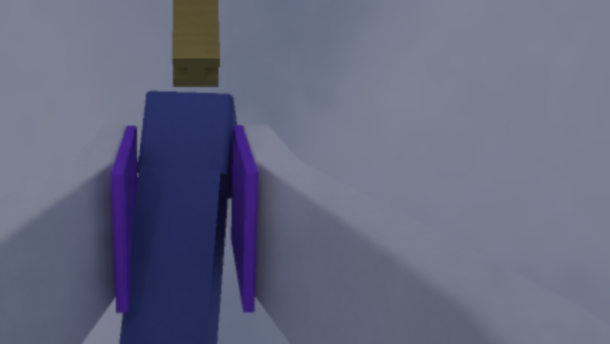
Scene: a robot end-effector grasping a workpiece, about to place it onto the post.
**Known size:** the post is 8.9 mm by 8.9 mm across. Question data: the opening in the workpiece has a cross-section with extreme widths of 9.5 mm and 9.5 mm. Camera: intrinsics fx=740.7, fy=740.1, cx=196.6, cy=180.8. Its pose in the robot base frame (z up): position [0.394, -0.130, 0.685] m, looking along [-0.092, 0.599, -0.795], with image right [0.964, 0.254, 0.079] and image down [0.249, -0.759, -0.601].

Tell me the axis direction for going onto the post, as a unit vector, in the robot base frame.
[-0.27, 0.95, 0.14]

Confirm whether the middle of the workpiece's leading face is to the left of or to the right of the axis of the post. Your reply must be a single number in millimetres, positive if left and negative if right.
0.5

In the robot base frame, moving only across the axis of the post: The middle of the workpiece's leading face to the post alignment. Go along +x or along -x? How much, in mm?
0.6 mm +x

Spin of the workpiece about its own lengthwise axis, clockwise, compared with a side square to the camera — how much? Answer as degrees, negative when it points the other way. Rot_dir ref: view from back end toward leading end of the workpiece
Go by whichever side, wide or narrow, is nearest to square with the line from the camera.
-8

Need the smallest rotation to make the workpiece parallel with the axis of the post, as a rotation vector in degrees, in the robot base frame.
[-11, -4, 5]

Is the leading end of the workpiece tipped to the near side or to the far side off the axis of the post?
Near side

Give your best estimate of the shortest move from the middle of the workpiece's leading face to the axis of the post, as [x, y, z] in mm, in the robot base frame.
[0.6, 0.3, -1.1]

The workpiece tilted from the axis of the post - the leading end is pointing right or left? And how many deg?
6 deg right

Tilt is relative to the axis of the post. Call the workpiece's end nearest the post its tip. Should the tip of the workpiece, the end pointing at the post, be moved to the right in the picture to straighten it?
No

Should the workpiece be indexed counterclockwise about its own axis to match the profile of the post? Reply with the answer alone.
No

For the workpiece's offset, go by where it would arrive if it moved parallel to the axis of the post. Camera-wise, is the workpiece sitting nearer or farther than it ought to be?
nearer

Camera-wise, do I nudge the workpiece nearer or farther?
farther

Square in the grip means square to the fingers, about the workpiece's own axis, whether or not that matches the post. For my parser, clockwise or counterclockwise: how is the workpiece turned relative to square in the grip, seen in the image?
counterclockwise

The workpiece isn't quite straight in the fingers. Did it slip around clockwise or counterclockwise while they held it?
It slipped around counterclockwise, 7 degrees.

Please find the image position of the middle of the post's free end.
[196, 73]

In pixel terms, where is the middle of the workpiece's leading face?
[193, 108]

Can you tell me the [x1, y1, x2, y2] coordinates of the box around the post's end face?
[172, 58, 219, 87]

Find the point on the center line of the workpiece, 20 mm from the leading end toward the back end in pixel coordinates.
[183, 213]

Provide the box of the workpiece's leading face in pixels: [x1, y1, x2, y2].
[145, 89, 237, 126]

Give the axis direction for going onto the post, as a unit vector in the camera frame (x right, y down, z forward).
[-0.01, -0.88, 0.48]

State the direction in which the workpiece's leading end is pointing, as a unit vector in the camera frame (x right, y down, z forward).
[0.09, -0.95, 0.29]

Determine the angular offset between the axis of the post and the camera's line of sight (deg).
53

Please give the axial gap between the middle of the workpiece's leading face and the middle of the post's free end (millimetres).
9.0

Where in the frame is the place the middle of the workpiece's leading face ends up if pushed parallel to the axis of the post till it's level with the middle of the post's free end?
[193, 69]
